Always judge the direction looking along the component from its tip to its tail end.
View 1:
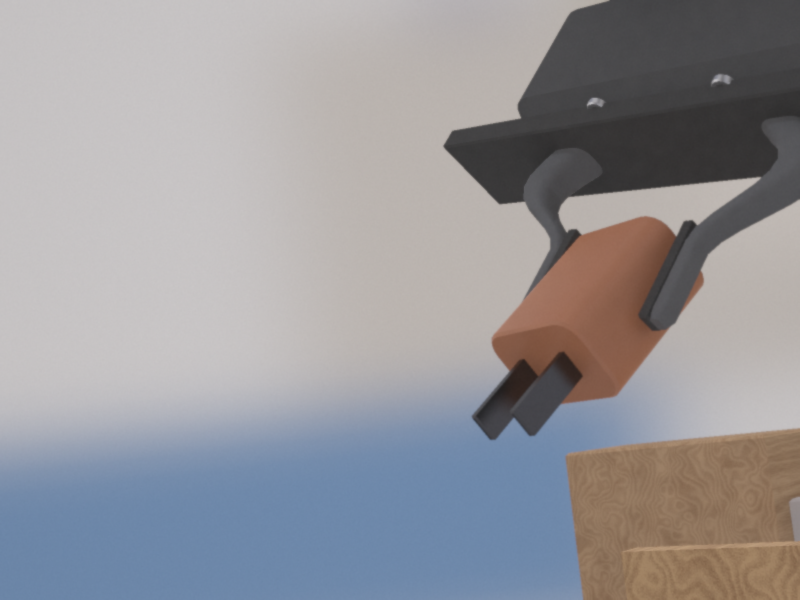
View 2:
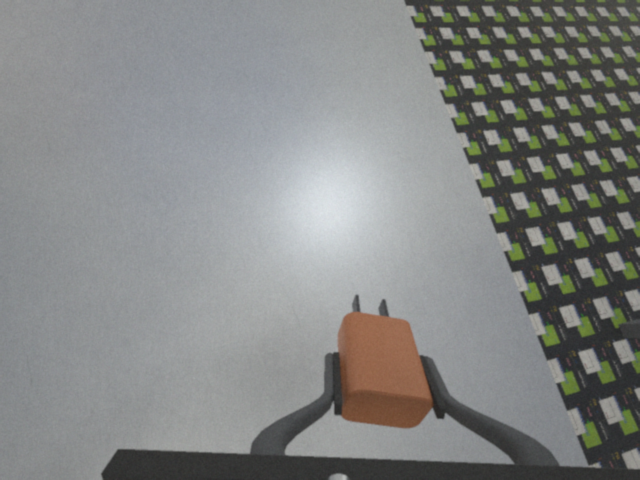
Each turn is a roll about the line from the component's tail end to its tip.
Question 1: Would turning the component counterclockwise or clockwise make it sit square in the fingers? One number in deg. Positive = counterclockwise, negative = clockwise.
-10
